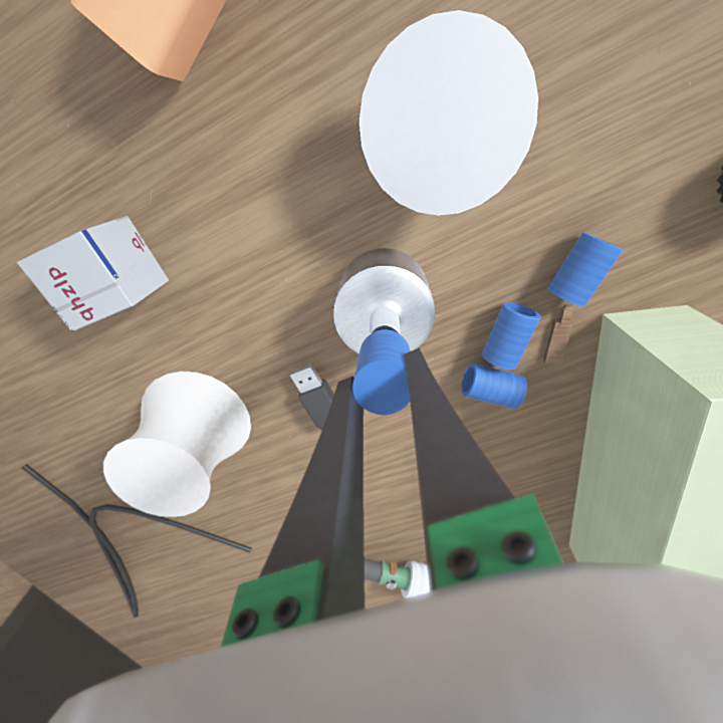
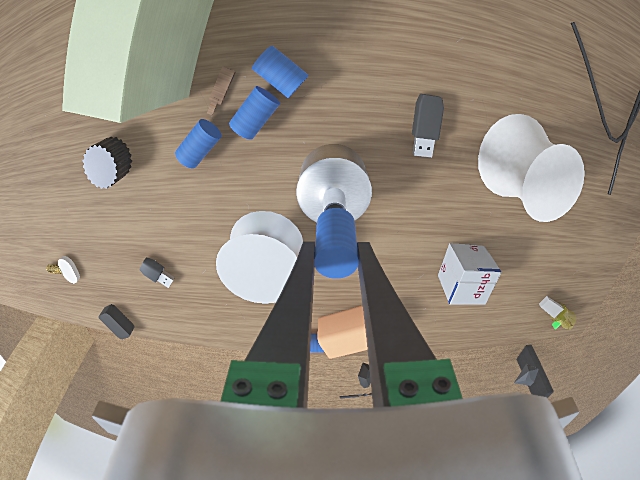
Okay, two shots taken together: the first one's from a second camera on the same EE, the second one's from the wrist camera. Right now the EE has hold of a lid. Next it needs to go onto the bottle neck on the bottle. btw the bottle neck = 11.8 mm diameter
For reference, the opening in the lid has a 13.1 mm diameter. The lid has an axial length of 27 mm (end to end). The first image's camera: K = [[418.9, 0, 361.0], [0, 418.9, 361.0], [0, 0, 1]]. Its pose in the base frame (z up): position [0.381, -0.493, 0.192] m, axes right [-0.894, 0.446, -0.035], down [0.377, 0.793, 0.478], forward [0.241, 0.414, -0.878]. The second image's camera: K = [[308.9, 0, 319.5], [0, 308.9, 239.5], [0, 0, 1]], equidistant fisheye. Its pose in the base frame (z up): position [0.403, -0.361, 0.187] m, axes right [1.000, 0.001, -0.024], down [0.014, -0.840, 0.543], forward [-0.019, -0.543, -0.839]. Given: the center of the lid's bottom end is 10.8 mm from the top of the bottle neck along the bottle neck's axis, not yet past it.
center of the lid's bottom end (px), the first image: (385, 353)
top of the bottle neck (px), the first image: (384, 339)
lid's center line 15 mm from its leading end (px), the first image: (384, 371)
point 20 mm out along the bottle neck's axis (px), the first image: (385, 365)
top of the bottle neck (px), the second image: (334, 212)
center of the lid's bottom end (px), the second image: (335, 223)
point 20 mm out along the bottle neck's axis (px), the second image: (335, 234)
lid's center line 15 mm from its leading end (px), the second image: (336, 244)
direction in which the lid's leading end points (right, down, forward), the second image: [0.03, -0.62, 0.78]
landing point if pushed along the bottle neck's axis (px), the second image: (335, 212)
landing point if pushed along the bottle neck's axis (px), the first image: (384, 340)

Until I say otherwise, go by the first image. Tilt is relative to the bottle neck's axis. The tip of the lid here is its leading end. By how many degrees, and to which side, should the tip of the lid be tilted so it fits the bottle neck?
1.8° to the left

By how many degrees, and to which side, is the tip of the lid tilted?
1.8° to the right

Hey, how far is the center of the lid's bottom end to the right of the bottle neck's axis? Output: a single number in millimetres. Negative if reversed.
-0.1

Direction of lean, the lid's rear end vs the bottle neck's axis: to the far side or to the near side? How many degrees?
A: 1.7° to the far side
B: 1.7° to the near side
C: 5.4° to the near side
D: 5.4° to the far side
C

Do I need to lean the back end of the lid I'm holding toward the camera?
No.

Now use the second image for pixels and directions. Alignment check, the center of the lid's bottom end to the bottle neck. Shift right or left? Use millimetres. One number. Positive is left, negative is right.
0.2
